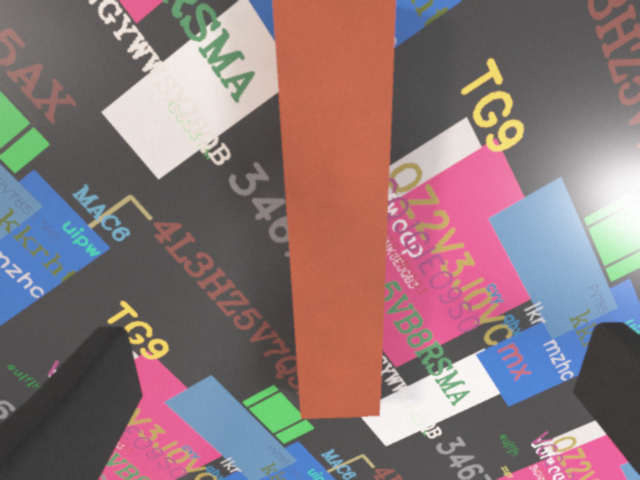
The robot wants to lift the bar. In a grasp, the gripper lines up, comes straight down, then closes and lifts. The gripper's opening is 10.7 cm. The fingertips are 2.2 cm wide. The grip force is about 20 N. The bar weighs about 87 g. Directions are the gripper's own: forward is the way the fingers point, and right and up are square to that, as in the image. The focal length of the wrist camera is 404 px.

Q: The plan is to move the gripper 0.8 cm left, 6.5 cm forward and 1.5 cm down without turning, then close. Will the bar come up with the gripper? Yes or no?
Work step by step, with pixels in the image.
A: Open fingertips: [187, 283] and [455, 281]
Their height above the table: 1.0 cm
Way in: clear.
The fingers overlap it by 0.6 cm from their tips.
Width at the pads: 3.5 cm
Once gripped, the pads press on it head-on.
Weight: about 87 g
Center of mass: [336, 244], 1.6 cm horizontally from the middle of where it's gripped
The pads can hold that.
Answer: Yes

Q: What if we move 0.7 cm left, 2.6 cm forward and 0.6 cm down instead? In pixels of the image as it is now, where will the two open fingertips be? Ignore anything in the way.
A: [152, 321] and [503, 318]

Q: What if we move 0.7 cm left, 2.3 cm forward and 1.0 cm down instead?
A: [150, 339] and [505, 336]

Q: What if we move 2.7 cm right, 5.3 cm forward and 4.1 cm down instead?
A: [277, 353] and [543, 351]

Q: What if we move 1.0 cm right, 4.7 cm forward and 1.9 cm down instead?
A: [225, 316] and [518, 313]

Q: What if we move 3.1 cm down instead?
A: [157, 456] and [553, 452]
